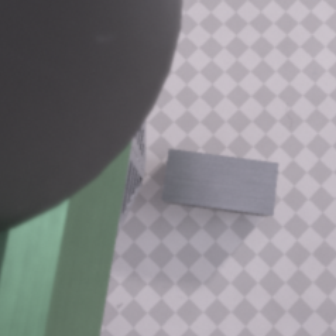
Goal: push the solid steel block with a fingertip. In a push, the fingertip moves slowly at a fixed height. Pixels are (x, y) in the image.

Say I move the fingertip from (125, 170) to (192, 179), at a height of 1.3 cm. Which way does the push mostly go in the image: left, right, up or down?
right

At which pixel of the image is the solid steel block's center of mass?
(218, 184)

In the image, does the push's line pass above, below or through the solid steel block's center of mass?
Through it

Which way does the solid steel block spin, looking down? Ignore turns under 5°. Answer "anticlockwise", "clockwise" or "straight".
straight
